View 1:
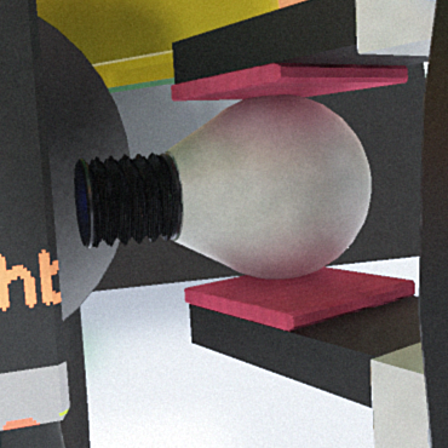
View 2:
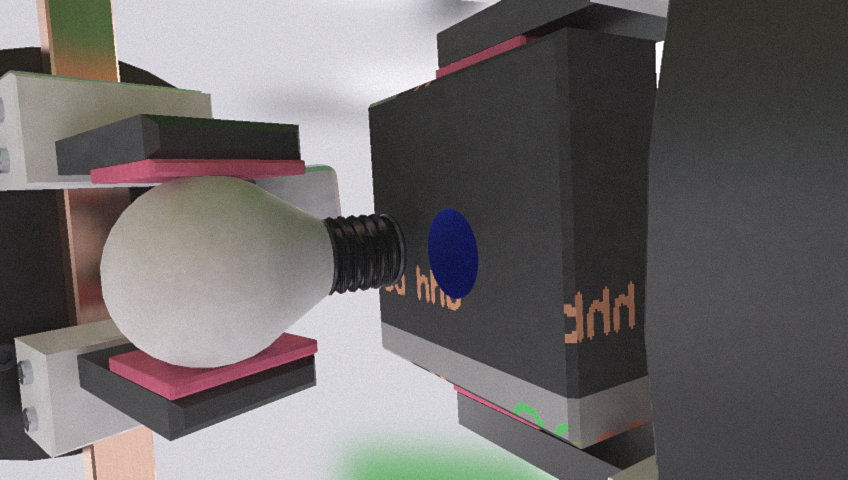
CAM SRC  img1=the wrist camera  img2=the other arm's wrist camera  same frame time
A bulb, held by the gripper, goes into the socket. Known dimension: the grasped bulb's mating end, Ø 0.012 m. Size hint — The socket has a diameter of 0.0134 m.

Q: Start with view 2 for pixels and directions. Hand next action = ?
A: Shift the bulb 1.8 mm toward the bottom of the picture and 10.4 mm toward the viewer. Then guide it straight in.
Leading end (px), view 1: (80, 203)
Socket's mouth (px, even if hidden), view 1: (37, 205)
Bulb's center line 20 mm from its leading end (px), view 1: (226, 191)
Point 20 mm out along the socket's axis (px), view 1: (172, 193)
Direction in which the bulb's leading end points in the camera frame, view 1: [-0.96, 0.09, -0.26]
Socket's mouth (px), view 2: (451, 253)
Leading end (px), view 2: (390, 249)
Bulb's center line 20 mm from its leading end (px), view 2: (264, 263)
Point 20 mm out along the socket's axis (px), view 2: (322, 270)
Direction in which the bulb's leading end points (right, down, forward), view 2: [0.85, -0.08, 0.51]
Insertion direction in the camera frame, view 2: [0.86, -0.08, 0.51]
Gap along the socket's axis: 4.8 mm
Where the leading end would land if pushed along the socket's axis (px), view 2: (415, 246)
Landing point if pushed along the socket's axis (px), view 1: (43, 207)
